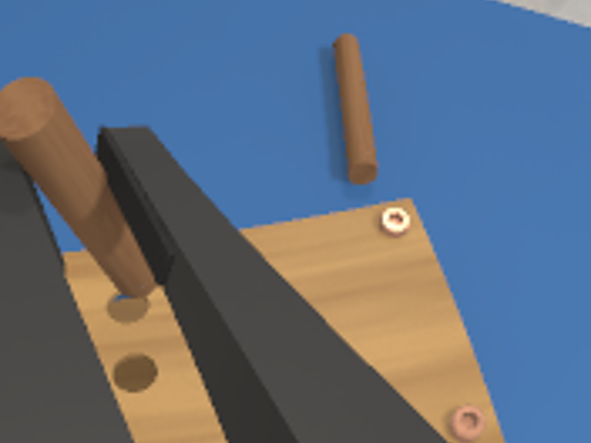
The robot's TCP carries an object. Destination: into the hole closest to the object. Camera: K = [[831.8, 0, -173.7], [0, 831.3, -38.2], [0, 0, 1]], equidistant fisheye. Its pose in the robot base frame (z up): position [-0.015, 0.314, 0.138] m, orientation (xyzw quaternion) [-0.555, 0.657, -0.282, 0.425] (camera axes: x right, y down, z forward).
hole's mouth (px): (134, 372)
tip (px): (138, 274)
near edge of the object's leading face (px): (139, 297)
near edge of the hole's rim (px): (133, 392)
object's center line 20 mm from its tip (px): (97, 214)
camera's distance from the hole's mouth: 13.8 cm
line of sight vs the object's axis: 25 degrees
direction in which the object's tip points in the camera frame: [0.53, 0.63, 0.57]
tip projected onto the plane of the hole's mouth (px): (134, 372)
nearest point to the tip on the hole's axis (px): (138, 275)

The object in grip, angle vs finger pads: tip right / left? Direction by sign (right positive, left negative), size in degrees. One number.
31

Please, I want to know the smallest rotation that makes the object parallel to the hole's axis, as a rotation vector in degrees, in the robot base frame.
[18, 10, 0]

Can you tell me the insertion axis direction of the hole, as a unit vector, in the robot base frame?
[0.00, 0.00, -1.00]

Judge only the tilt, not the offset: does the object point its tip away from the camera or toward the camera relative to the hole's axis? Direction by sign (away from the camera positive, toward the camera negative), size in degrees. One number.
15
